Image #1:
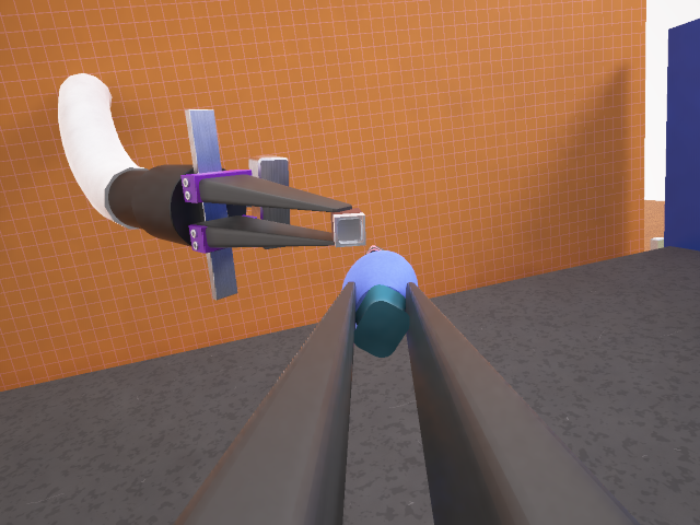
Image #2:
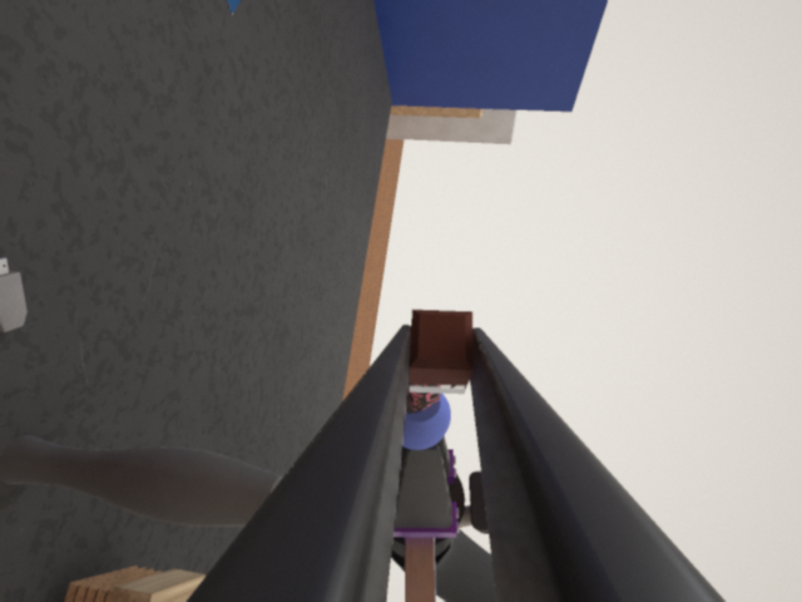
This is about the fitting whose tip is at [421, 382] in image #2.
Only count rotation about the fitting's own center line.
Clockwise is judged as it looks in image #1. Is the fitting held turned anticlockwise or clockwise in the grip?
clockwise
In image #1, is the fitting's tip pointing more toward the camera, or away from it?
away
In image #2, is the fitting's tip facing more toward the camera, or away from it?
toward
